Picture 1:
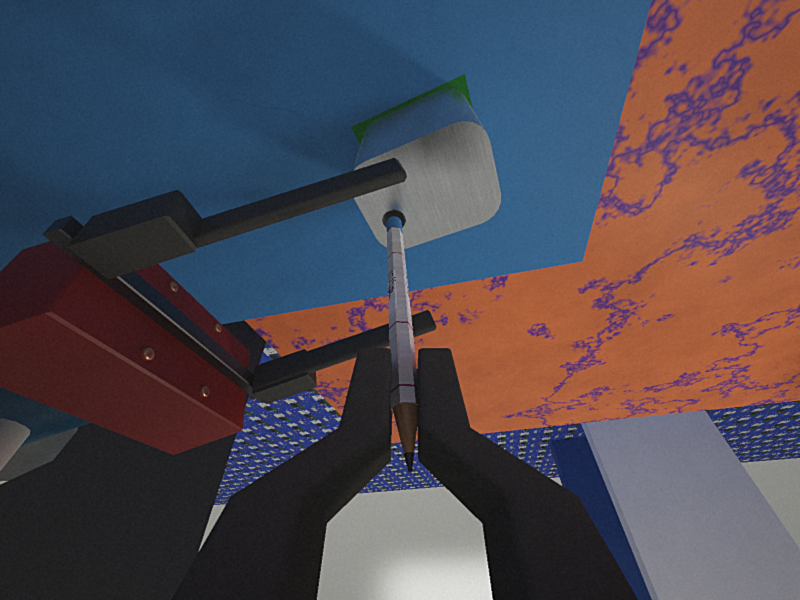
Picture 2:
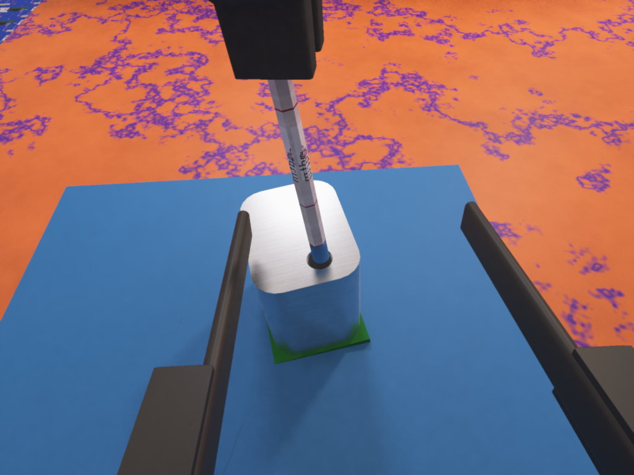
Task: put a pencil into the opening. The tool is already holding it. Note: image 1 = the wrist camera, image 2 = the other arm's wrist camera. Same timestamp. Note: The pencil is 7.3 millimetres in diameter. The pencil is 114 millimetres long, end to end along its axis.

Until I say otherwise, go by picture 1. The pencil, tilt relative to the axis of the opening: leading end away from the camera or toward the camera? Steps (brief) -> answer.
Leading end at (393, 222)
50 mm back along its center line: (397, 283)
If it were straight, that would be at (390, 293)
The difference has a component of 9.2 px toward the camera
At about 1.99 px/mm, that's 9.2 / 1.99 = 4.6 mm
Its rear end leans asin(4.6 / 50) = 5° that way, so its leading end points away from the camera
Final answer: Away
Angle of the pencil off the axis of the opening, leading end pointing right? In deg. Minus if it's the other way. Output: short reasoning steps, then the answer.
Leading end at (393, 222)
50 mm back along its center line: (397, 283)
If it were straight, that would be at (390, 293)
The difference has a component of 6.8 px right
At about 2.72 px/mm, that's 6.8 / 2.72 = 2.5 mm
Its rear end leans asin(2.5 / 50) = 3° that way, so its leading end points left
Final answer: -3
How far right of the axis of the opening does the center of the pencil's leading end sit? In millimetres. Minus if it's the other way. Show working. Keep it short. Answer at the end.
Leading end at (393, 222), opening at (393, 220)
Gap along the axis ≈ 0.4 mm
Pushed straight in, it lands at (394, 221)
Its miss has a component of 0.1 px right
Scale that way ≈ 2.05 px/mm
Offset = 0.1 / 2.05 = 0.0 mm
Final answer: 0.0
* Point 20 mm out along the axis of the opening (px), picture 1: (392, 244)
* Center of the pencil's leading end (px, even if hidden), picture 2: (321, 258)
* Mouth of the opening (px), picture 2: (319, 258)
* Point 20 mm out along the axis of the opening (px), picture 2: (315, 229)
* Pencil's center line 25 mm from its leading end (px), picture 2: (311, 217)
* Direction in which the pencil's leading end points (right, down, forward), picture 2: [0.16, 0.68, 0.71]
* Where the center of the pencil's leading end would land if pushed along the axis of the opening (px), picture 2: (321, 259)
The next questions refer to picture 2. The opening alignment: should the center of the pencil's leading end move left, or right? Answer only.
Left
